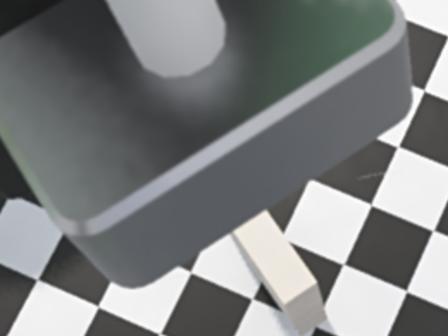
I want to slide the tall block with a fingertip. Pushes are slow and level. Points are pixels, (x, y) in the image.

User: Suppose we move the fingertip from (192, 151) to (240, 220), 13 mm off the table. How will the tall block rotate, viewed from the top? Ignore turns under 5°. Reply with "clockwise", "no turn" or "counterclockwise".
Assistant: no turn
